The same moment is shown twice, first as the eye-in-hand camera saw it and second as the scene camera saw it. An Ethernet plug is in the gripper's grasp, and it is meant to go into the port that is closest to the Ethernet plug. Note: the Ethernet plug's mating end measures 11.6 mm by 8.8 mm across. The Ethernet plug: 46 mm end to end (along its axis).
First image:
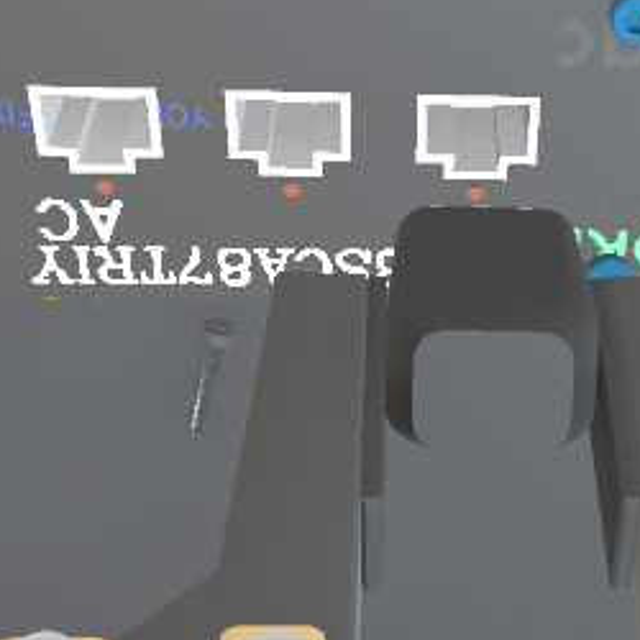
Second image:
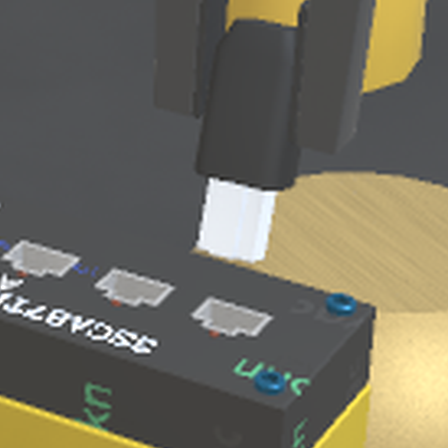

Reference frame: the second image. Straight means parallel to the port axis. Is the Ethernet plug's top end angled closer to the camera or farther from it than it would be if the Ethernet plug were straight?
It's angled farther from the camera.

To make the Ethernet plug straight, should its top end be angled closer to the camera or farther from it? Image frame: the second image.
It should be angled closer to the camera.

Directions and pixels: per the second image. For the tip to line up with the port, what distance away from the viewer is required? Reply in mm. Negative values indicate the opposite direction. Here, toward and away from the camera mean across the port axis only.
3.4

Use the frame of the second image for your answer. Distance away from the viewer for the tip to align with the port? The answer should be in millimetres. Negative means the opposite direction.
3.4

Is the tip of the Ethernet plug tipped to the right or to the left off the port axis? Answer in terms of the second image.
left
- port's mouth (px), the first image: (477, 130)
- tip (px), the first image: (482, 235)
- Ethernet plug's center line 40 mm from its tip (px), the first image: (491, 365)
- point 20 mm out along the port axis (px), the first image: (484, 229)
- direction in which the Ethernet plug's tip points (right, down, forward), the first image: [-0.05, -0.35, 0.94]
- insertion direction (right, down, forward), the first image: [-0.06, -0.63, 0.77]
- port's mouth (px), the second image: (231, 316)
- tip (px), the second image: (230, 254)
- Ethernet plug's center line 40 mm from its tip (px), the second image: (266, 55)
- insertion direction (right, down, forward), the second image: [0.01, 0.91, 0.40]
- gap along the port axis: 16.0 mm
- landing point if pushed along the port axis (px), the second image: (224, 324)
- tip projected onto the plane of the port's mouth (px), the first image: (477, 156)

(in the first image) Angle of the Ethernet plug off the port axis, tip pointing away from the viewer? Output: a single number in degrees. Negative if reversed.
19
